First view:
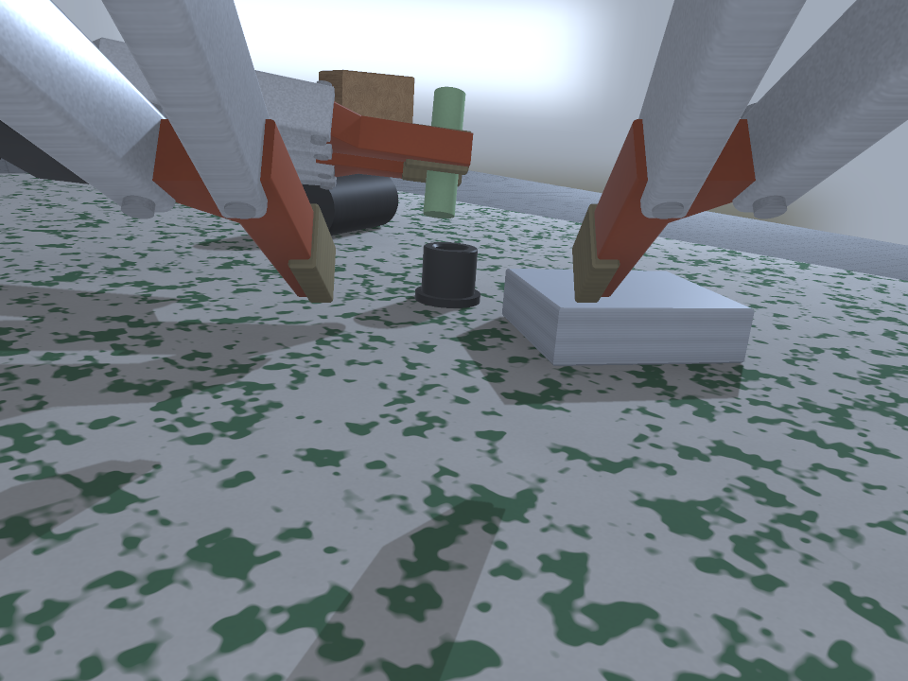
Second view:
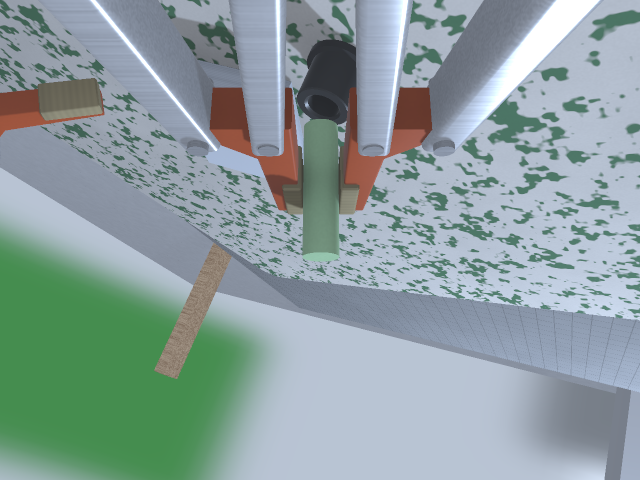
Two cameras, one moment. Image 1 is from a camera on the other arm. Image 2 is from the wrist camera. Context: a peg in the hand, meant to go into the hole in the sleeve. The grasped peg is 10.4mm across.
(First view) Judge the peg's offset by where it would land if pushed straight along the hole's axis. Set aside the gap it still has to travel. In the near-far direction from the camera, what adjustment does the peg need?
Move it nearer the camera.

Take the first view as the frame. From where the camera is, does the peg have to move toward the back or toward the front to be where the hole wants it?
front

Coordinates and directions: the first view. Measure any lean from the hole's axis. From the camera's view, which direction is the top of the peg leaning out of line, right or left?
Right

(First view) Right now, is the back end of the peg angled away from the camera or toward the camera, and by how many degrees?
Away from the camera, 20.1 degrees

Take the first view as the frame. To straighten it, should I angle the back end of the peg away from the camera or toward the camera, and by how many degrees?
Toward the camera, 20.1 degrees
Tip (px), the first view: (438,214)
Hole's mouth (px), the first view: (450,246)
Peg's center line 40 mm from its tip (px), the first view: (449,95)
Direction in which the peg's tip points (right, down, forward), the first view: [-0.09, 1.00, -0.04]
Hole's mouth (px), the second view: (322,107)
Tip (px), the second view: (320,127)
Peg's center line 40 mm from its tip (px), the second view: (320,254)
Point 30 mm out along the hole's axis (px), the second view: (288,186)
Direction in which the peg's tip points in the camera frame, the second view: [0.00, -0.96, 0.28]
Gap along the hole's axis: 9.8 mm
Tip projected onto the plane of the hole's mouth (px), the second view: (331,102)
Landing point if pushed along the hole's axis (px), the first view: (437,244)

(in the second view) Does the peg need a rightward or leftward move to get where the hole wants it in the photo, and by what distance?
Leftward, 2.0 mm

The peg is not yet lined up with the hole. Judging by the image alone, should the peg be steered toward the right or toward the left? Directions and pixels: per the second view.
Toward the left
